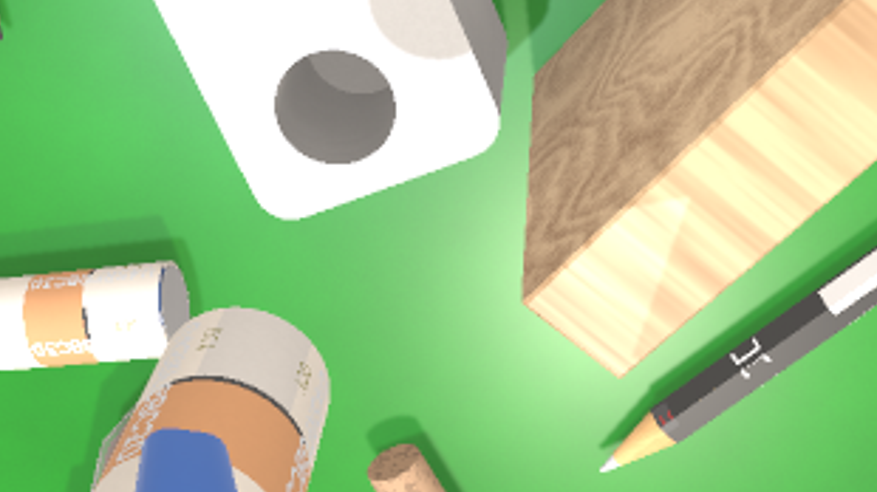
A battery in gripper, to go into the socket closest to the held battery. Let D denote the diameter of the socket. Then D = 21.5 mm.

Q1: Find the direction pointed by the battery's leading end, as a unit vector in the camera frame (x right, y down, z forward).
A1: [0.21, -0.42, 0.88]
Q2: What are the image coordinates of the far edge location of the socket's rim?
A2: (315, 160)
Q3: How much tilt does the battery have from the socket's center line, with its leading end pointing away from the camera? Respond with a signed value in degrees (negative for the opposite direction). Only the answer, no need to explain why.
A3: 3
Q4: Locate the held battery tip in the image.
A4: (244, 383)
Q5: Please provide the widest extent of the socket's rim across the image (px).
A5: 122 px
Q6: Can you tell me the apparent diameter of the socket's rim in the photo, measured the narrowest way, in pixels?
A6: 113 px
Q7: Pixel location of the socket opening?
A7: (334, 108)
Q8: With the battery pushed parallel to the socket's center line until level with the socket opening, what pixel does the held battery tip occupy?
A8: (343, 112)
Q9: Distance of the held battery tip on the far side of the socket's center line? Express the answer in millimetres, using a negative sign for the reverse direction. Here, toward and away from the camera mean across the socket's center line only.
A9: 0.1
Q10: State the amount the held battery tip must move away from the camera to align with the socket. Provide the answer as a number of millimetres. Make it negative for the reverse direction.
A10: -0.1
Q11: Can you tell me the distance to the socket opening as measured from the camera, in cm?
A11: 24.9 cm
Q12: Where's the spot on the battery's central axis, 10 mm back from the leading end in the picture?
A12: (228, 426)
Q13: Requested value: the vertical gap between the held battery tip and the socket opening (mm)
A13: 89.2 mm
